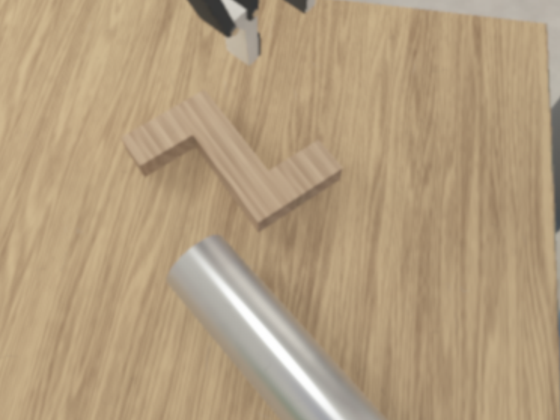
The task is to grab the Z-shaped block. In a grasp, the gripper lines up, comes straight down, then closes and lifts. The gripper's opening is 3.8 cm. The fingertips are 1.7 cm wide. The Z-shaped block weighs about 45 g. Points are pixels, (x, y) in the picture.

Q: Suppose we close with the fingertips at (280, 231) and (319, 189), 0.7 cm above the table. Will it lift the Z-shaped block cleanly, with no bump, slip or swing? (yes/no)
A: no
